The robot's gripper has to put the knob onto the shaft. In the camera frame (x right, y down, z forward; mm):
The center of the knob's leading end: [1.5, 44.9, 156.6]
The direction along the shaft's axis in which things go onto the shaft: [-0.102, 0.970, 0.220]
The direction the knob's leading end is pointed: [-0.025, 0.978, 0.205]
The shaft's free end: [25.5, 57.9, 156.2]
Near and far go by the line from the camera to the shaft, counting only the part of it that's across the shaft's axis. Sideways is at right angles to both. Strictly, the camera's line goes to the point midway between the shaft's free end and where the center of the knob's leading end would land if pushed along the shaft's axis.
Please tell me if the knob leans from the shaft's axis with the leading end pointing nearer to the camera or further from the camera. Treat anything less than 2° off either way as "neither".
neither

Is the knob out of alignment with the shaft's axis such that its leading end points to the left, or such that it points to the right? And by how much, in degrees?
5° right

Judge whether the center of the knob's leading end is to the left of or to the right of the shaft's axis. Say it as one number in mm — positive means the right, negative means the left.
-25
